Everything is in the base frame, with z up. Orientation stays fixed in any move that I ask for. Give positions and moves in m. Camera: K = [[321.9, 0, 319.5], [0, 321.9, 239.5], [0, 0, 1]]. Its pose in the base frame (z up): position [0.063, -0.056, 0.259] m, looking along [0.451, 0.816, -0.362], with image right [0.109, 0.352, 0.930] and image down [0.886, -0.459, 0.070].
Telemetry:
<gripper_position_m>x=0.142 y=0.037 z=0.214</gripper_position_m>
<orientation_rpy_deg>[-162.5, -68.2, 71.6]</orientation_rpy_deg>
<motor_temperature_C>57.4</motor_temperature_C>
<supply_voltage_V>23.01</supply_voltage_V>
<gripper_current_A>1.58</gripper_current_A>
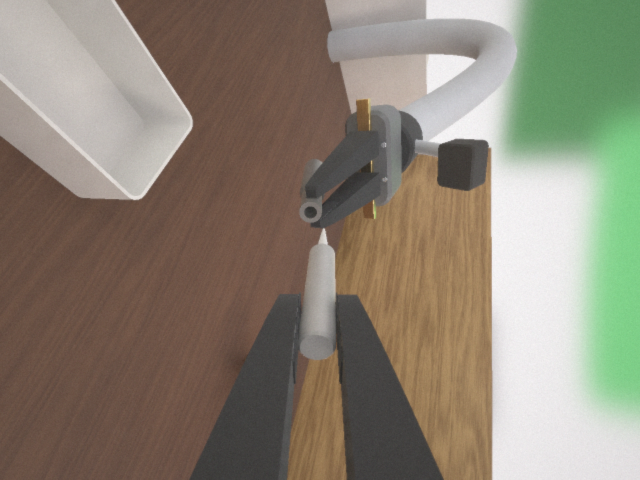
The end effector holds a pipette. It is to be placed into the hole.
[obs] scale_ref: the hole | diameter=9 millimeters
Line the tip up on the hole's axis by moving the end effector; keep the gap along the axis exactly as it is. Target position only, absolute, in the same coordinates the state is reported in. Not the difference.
x=0.142 y=0.034 z=0.206
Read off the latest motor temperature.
57.4 C
